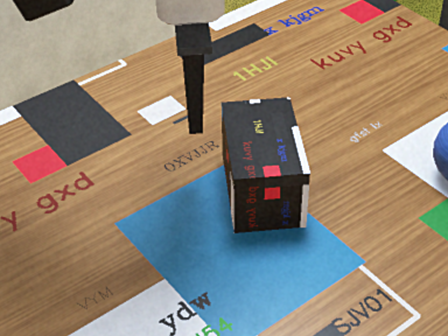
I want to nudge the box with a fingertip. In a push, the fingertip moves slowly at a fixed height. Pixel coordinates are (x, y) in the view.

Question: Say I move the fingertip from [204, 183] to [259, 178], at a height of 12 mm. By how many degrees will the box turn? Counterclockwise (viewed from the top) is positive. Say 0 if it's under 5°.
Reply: 0
